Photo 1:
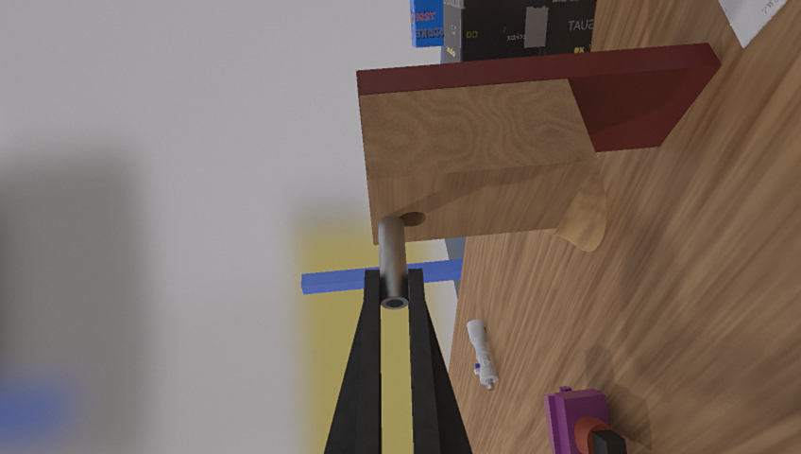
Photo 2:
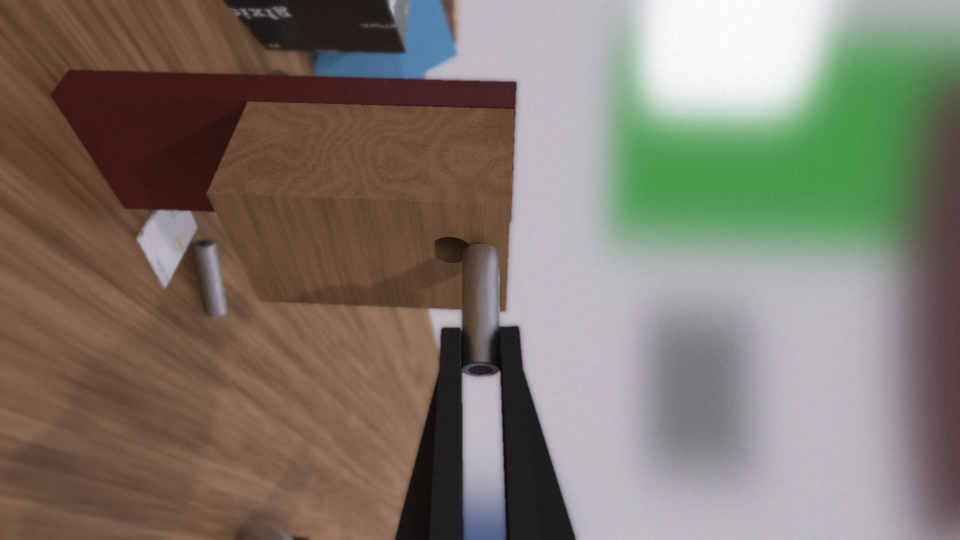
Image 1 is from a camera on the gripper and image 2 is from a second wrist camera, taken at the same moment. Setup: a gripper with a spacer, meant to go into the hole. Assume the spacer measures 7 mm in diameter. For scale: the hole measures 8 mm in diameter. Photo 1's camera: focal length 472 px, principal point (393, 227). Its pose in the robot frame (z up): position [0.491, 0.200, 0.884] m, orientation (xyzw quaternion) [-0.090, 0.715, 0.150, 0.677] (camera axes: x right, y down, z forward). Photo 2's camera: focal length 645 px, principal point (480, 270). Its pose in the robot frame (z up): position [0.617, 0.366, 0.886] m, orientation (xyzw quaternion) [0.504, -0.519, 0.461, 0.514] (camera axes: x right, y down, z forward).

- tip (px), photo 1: (390, 223)
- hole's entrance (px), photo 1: (412, 219)
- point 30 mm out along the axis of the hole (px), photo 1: (426, 327)
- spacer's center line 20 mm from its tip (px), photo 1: (394, 289)
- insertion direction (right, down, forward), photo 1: [-0.10, -0.87, 0.48]
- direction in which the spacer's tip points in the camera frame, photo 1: [-0.04, -0.80, 0.59]
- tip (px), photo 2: (480, 253)
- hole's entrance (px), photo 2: (451, 250)
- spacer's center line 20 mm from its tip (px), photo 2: (480, 349)
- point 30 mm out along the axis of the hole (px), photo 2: (435, 389)
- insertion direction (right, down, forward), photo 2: [0.06, -0.79, 0.61]
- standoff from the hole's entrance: 0.7 mm
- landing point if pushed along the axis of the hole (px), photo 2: (481, 250)
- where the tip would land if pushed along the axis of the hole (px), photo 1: (390, 221)
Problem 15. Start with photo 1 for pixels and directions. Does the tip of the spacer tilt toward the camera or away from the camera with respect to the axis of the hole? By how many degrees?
away, 8 degrees
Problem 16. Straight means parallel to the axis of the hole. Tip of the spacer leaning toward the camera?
No
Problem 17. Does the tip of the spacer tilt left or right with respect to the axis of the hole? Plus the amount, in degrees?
right, 3 degrees
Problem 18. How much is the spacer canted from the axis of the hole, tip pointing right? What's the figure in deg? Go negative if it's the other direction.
3
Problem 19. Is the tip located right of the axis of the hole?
no
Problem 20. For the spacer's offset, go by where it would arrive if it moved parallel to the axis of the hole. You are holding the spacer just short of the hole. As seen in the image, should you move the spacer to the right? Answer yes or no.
Yes
